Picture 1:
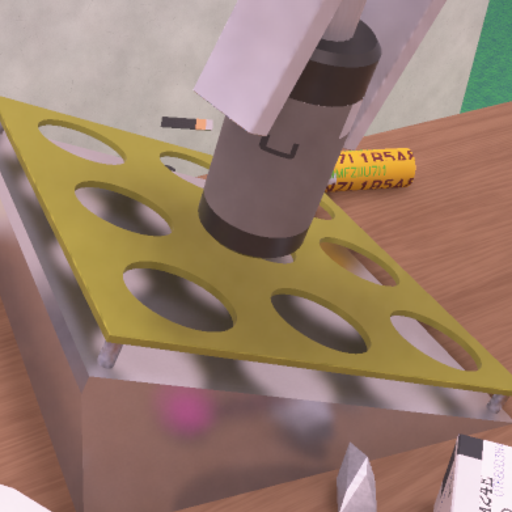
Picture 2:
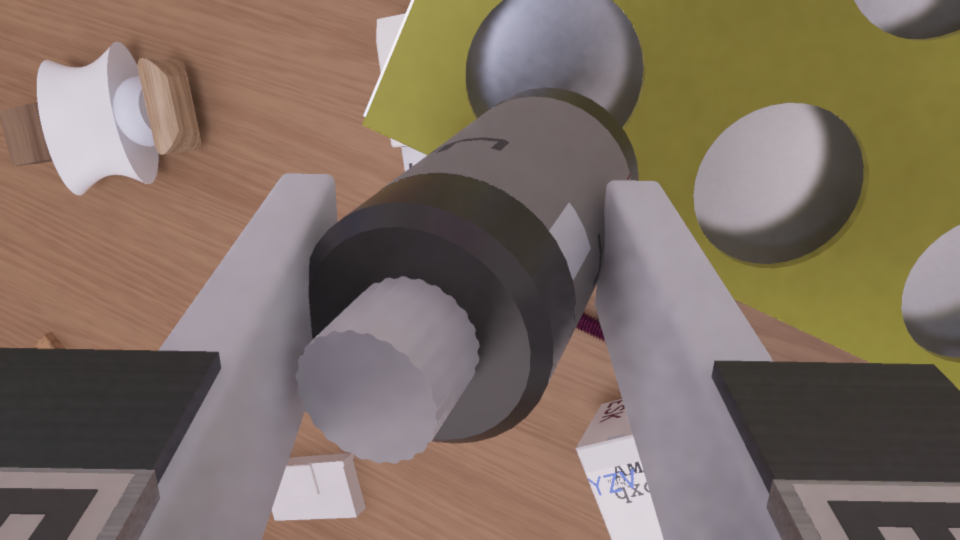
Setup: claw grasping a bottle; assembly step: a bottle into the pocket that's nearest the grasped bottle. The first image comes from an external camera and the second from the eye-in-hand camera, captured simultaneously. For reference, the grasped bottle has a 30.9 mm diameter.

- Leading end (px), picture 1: (249, 226)
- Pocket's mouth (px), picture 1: (180, 295)
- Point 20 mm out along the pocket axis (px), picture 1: (207, 239)
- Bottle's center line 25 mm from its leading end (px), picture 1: (276, 152)
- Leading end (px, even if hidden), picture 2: (552, 172)
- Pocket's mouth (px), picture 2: (554, 77)
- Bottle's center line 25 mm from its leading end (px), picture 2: (510, 223)
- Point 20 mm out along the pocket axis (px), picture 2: (561, 94)
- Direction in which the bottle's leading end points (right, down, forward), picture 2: [0.33, -0.41, 0.85]
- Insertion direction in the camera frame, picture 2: [0.03, -0.39, 0.92]
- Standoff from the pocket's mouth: 32 mm
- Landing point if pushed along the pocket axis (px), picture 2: (544, 132)
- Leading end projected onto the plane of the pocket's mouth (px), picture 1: (204, 318)

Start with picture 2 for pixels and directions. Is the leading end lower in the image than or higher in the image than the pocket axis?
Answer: Lower

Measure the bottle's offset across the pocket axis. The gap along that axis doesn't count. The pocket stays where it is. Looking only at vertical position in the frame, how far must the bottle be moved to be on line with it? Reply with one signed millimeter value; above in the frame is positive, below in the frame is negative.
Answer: +12 mm

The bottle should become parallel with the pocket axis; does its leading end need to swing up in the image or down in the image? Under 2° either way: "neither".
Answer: Down

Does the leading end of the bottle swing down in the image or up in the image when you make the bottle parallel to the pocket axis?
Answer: Down

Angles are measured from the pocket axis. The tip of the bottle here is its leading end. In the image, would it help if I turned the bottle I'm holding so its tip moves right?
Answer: No

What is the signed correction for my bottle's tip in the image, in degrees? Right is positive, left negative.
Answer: -17.7°
